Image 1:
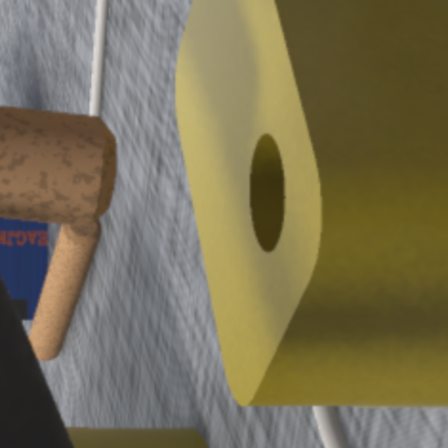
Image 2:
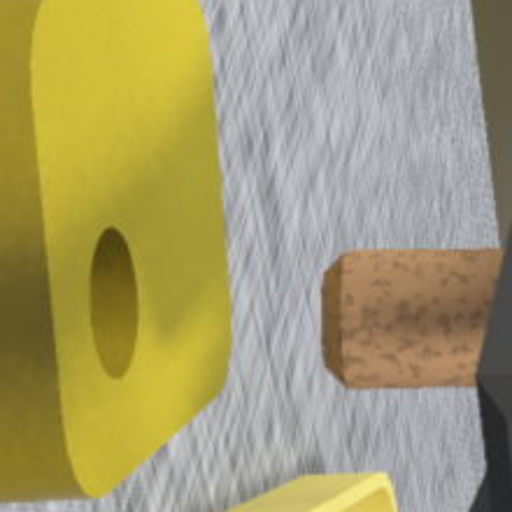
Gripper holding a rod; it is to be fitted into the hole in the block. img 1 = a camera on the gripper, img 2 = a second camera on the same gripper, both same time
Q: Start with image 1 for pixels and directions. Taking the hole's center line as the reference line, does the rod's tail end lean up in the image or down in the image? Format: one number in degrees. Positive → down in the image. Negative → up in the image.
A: -6
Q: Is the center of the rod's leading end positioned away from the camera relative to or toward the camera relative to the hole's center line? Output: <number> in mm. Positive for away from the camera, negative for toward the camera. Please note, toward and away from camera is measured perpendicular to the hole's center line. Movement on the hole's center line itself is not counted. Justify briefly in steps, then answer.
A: Image 1: tip at (109, 173), hole at (266, 192)
Image 2: tip at (325, 320), hole at (114, 303)
Let g be the gap along the axis, d the offset away from image 1's camera, and s the offset downward in image 1
s ≈ -1.6 mm
In image 1 it looks 12.6 mm out along the axis: 0.96 g + 0.29 d = 12.6
In image 2 it looks 1.7 mm across the axis (down is positive): -0.89 d - 0.45 s = 1.7
Solving: g = 13.5 mm, d = -1.1 mm
Answer: -1.1
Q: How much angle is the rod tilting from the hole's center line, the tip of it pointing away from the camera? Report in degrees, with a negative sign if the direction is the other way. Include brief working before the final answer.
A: If it were straight, the rod would be seen about 79° from end-on
It's seen about 80° from end-on
Its tail end leans 80 - 79 = 1° away from the camera, so its tip points toward the camera
Answer: -1
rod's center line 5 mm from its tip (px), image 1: (50, 166)
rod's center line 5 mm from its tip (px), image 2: (401, 318)
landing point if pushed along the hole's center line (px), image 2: (120, 327)
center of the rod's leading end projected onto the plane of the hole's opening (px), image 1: (270, 174)
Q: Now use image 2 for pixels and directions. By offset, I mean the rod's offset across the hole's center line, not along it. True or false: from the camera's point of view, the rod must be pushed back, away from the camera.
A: False
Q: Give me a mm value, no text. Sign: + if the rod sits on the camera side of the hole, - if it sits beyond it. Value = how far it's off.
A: -1.0
